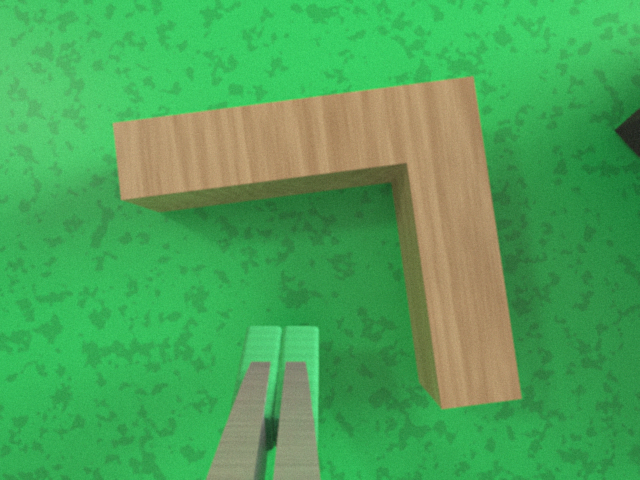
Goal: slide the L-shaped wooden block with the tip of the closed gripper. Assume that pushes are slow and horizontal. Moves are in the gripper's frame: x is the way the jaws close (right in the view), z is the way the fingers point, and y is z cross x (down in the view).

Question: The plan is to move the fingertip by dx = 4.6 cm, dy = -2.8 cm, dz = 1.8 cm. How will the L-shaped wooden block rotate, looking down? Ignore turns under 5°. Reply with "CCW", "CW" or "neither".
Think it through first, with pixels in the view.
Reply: The push goes from (283, 342) to (461, 213).
In the view, it goes mostly right.
The center of mass is at (359, 201). Projected to the push's height, it's at (361, 197).
The push's line passes below the center of mass.
Pushing right, below the center of mass, turns it counterclockwise.
Answer: CCW
